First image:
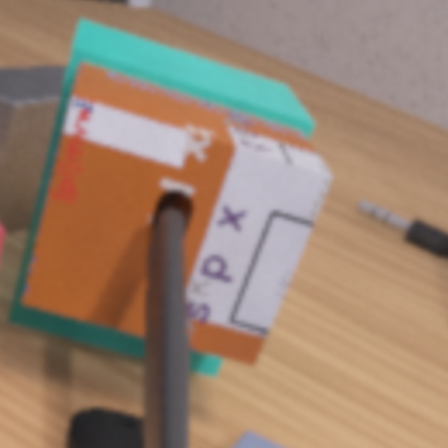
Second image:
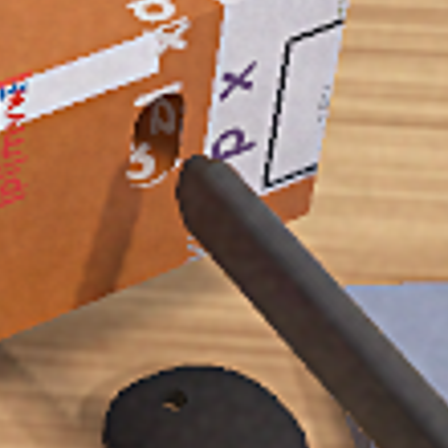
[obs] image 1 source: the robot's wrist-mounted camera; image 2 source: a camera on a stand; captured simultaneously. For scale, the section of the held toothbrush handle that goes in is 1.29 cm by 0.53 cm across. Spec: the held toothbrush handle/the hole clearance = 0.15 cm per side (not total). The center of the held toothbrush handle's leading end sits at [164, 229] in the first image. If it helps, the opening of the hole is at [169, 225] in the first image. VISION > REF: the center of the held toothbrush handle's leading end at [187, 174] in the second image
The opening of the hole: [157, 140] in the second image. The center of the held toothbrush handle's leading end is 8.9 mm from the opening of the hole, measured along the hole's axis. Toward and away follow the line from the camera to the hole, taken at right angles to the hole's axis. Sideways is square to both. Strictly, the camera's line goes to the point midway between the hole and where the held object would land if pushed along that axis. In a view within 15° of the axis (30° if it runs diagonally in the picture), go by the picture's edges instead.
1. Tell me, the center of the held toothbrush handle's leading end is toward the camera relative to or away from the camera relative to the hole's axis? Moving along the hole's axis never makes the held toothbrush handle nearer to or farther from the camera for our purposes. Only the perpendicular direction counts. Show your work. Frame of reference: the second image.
The second image: leading end at [187, 174], hole at [157, 140]
The first image: leading end at [164, 229], hole at [169, 225]
Let g be the gap along the axis, d the offset away from the second image's camera, and s the offset downward in the second image
s ≈ 0.5 mm
In the second image it looks 5.9 mm out along the axis: 0.81 g + 0.58 d = 5.9
In the first image it looks 0.6 mm out along the axis: 0.31 g + 0.93 d + 0.21 s = 0.6
Solving: g = 9.1 mm, d = -2.5 mm
So: Toward

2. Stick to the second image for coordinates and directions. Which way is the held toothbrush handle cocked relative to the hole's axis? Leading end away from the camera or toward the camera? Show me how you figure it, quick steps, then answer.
If it were straight, the held toothbrush handle would be seen about 56° from end-on
It's seen about 63° from end-on
Its tail end leans 63 - 56 = 7° away from the camera, so its leading end points toward the camera
So: Toward
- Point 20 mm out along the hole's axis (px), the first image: [173, 257]
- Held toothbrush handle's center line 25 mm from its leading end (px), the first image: [165, 291]
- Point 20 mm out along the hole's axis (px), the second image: [252, 229]
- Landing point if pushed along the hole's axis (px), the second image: [146, 135]
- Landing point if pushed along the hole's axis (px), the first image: [163, 215]

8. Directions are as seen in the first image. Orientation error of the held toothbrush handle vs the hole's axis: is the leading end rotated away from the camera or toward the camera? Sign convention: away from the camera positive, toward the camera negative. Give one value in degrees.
-8
